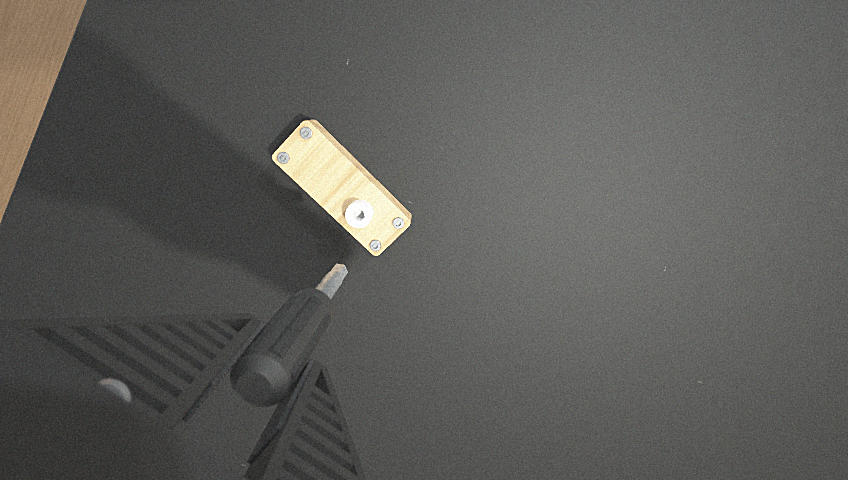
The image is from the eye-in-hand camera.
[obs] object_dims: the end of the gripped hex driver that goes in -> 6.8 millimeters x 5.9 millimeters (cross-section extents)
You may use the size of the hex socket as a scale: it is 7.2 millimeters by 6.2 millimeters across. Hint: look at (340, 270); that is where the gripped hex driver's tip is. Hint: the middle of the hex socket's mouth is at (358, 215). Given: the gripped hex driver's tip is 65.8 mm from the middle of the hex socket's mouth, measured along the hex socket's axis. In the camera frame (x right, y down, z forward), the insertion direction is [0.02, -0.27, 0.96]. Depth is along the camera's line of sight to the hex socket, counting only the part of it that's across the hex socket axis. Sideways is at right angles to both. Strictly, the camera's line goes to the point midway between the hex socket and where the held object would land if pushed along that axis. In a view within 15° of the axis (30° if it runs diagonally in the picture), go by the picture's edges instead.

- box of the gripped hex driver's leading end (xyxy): [333, 264, 346, 276]
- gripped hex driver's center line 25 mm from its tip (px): (323, 293)
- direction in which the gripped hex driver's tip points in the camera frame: [0.07, -0.26, 0.96]
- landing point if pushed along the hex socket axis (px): (362, 229)

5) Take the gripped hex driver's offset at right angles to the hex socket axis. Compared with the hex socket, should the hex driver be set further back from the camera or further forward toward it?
Further forward

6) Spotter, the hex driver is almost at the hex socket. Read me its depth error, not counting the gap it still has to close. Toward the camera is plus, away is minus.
-5.5 mm

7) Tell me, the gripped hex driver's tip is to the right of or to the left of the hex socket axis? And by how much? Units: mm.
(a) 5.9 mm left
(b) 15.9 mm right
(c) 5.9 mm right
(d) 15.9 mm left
c

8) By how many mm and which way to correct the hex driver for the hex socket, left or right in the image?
5.9 mm left
